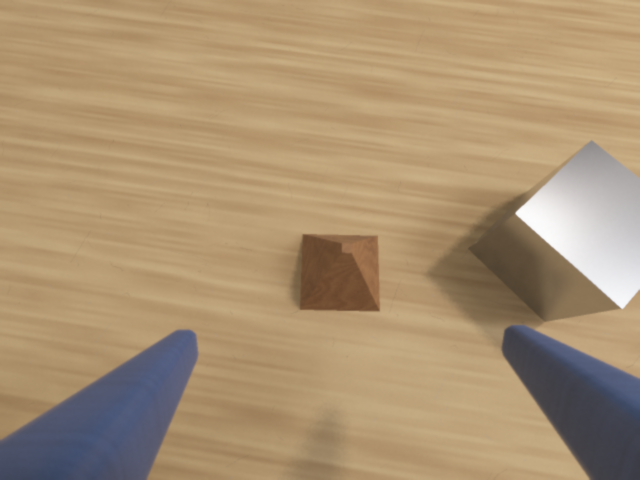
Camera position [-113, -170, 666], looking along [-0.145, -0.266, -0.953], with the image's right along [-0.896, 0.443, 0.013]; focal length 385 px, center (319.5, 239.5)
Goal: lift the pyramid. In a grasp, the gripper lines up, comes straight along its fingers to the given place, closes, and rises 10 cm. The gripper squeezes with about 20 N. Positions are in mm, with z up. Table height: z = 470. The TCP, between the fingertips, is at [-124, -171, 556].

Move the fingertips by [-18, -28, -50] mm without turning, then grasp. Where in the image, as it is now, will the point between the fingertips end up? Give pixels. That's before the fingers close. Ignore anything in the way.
[347, 266]

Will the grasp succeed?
No.
